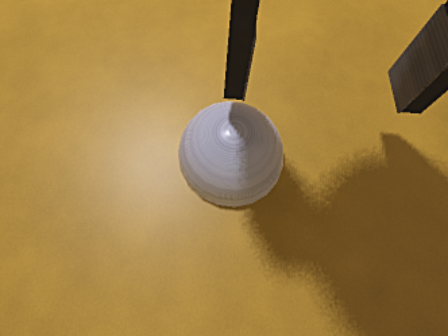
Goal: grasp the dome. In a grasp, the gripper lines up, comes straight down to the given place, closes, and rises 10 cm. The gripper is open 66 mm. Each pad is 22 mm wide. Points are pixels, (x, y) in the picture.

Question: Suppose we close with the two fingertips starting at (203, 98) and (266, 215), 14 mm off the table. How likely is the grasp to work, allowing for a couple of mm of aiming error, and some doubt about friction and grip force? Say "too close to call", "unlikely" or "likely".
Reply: too close to call
